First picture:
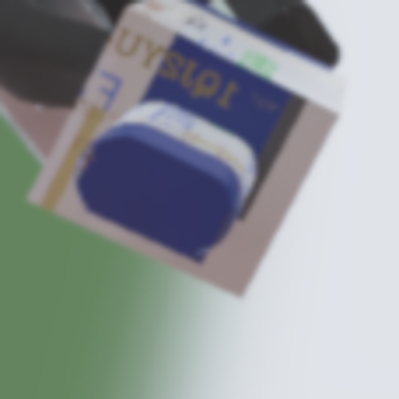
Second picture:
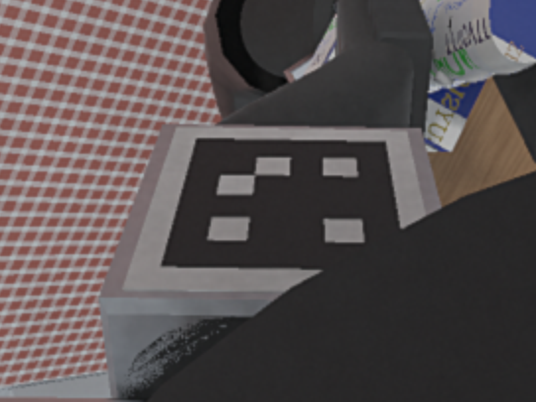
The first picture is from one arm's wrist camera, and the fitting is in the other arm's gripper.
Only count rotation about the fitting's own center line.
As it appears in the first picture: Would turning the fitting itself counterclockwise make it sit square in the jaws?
no

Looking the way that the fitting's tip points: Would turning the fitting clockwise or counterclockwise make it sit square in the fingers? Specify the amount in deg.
27 degrees counterclockwise
